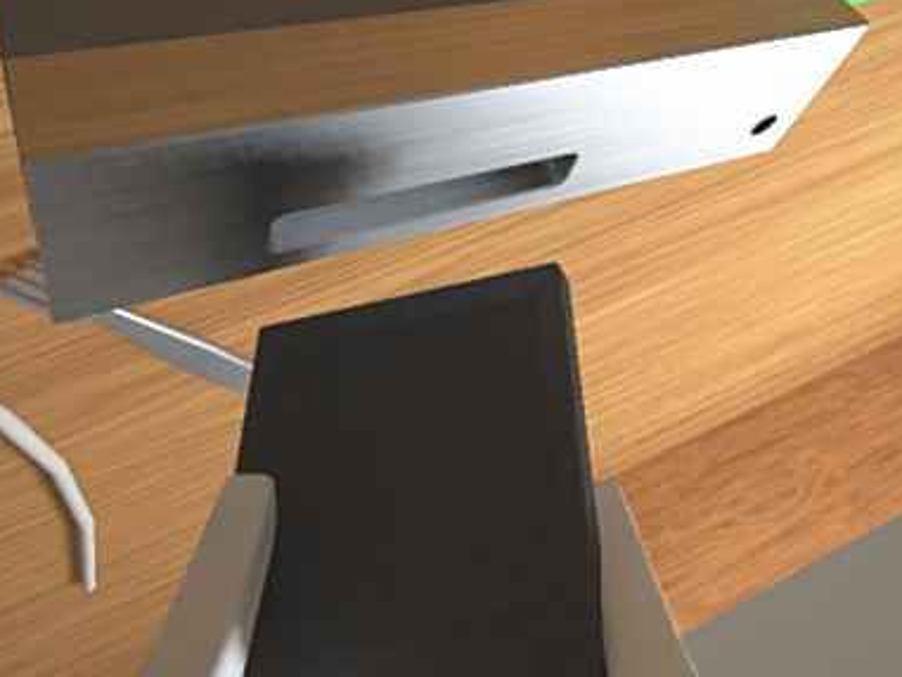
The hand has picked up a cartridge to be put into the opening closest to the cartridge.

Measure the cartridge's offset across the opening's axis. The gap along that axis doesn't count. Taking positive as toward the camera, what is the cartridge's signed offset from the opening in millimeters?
-7.7 mm
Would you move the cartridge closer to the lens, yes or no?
Yes
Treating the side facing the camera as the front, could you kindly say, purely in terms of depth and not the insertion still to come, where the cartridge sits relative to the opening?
Behind it
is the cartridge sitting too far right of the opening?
no
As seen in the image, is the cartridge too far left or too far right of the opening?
Too far left
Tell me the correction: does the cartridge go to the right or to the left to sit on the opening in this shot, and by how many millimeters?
To the right, 11.4 millimeters
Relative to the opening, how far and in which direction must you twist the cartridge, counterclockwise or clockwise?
Twist it 36° clockwise.
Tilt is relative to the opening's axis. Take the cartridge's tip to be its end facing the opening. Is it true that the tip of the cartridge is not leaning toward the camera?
Yes
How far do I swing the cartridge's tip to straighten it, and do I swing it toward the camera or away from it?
11°, toward the camera
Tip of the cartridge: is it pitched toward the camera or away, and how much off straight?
Away, 11°
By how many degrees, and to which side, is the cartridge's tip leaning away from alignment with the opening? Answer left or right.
22 degrees, right
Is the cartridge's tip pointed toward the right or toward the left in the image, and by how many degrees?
Toward the right, 22°
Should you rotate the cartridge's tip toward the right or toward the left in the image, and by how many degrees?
Toward the left, 22°
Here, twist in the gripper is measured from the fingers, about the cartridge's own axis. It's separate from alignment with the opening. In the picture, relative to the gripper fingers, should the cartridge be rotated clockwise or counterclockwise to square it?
It should be rotated clockwise.
